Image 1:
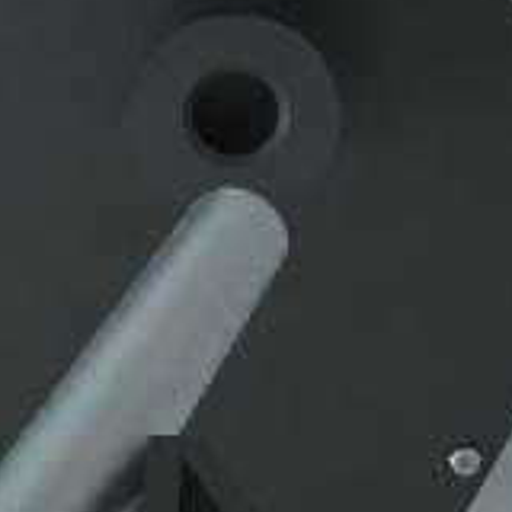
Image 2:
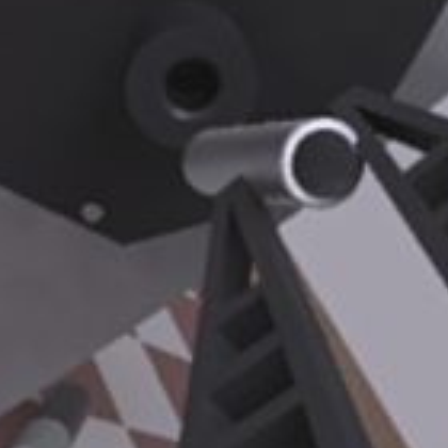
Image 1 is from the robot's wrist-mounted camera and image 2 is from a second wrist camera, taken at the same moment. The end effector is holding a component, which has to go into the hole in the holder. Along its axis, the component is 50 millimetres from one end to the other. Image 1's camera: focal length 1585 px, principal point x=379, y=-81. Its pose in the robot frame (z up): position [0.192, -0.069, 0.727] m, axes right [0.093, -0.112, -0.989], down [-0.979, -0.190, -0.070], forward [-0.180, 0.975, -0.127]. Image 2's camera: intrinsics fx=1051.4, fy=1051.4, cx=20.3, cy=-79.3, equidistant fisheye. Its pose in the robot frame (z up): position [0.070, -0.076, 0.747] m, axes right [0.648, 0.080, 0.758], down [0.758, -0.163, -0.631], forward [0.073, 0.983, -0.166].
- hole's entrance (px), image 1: x=235, y=117
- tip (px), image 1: x=237, y=234
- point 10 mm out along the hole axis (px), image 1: x=237, y=143
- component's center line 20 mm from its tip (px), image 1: x=159, y=350
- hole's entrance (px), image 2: x=192, y=88
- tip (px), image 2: x=215, y=162
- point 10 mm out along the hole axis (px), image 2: x=196, y=105
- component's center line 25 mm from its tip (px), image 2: x=260, y=162
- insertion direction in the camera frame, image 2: [0.08, -0.16, 0.98]
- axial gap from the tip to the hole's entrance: 38.8 mm
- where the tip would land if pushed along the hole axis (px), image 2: x=196, y=86
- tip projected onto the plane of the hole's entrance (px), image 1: x=229, y=114
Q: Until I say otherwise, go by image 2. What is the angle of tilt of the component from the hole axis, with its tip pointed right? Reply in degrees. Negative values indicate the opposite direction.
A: -14
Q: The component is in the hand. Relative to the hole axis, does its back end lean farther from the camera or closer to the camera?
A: closer
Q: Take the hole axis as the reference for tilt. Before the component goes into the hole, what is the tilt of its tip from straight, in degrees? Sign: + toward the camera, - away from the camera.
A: -19°
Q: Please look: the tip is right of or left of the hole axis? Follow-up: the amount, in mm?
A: 0.9 mm right
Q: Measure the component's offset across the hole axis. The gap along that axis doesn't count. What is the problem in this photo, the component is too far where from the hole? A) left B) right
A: B
